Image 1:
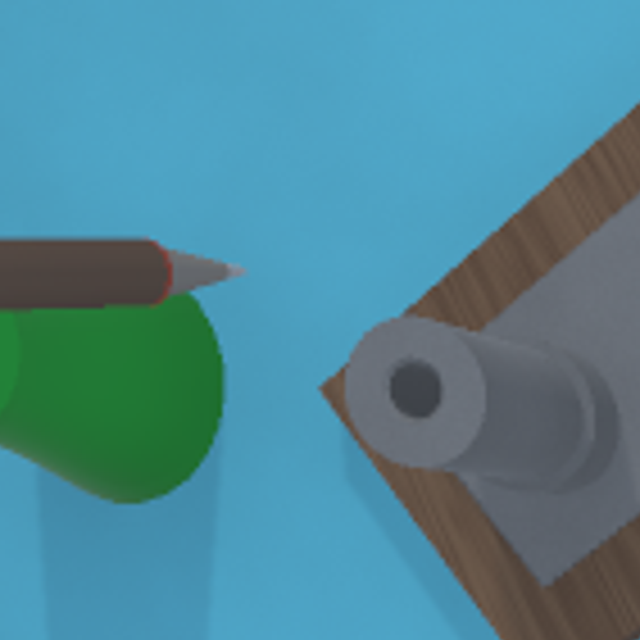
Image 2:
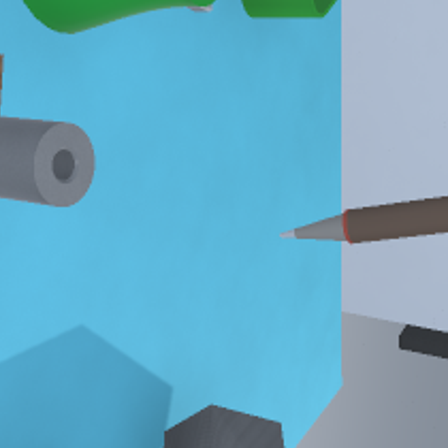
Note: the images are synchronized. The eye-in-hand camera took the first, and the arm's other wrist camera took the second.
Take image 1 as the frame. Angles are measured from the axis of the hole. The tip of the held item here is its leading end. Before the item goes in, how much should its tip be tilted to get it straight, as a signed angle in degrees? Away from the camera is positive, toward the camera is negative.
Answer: +10°

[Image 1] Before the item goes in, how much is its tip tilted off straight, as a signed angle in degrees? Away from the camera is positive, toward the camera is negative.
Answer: -10°

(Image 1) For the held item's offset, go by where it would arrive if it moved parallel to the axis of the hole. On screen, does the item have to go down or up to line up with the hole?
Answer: Down

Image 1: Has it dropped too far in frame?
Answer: No

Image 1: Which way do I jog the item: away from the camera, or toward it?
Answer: away

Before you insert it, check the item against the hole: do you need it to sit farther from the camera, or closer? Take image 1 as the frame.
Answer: Farther

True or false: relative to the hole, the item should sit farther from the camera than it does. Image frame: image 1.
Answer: True

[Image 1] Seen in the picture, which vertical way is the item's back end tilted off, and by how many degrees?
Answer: Down, 10°
